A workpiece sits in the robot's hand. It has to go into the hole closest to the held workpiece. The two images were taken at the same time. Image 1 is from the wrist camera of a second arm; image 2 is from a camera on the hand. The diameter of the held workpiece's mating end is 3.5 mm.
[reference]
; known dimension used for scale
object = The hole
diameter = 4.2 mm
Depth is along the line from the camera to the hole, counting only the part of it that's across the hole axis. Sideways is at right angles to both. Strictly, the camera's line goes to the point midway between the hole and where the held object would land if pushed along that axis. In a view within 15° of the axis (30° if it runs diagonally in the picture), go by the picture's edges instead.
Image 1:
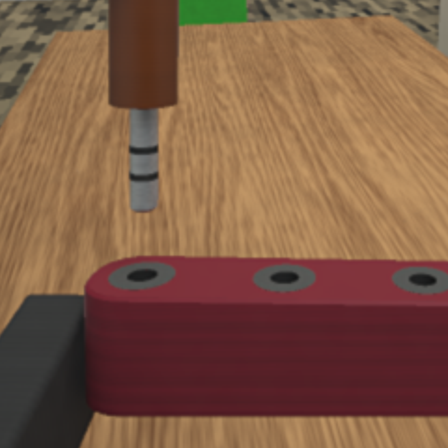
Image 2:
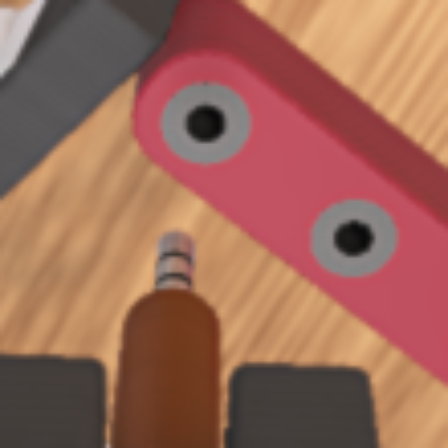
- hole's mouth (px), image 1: [142, 275]
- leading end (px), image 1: [143, 209]
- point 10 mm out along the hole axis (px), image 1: [142, 207]
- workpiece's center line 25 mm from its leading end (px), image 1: [144, 16]
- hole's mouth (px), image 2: [206, 123]
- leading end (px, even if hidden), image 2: [176, 243]
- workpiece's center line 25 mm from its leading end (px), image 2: [166, 416]
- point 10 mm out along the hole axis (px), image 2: [204, 171]
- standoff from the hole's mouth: 12.0 mm
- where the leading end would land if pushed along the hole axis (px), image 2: [179, 181]
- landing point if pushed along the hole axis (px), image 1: [143, 297]

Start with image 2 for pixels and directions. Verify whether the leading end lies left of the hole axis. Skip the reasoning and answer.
yes

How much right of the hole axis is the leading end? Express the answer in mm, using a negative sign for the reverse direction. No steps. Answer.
-2.4

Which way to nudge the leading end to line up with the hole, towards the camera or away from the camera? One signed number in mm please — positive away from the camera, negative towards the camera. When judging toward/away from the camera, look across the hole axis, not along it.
-6.4
